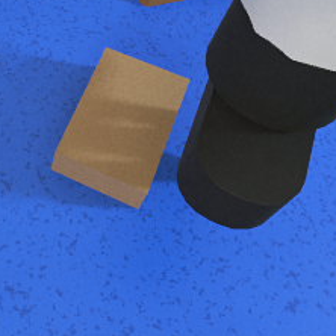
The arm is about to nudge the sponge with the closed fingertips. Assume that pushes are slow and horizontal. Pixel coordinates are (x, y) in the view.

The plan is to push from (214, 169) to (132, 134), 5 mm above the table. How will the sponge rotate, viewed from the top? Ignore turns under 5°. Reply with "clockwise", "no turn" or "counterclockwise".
no turn
